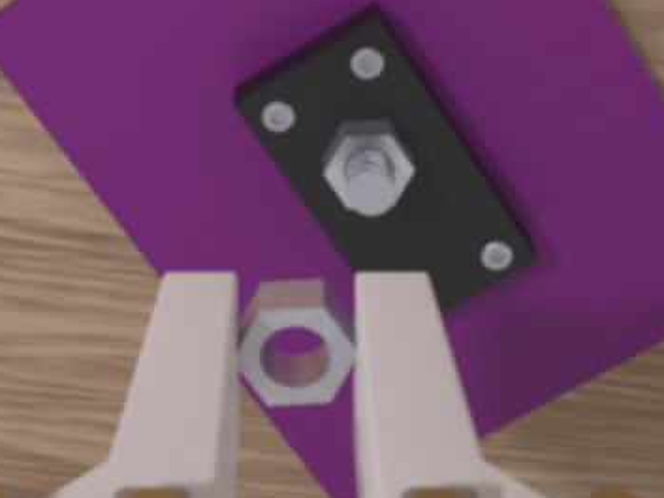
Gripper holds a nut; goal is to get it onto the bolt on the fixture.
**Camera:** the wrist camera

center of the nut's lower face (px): [295, 325]
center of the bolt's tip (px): [371, 194]
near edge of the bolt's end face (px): [370, 172]
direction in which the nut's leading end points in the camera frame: [0.00, -0.32, 0.95]
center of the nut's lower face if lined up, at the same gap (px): [392, 367]
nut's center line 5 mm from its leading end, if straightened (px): [295, 348]
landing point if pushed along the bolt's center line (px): [295, 160]

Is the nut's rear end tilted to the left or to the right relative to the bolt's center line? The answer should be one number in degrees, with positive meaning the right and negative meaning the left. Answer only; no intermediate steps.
0

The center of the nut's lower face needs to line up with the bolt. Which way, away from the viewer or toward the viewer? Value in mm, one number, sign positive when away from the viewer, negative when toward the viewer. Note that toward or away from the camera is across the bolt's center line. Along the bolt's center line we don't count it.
6.7

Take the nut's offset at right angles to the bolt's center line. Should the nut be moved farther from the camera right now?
Yes
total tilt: 0°
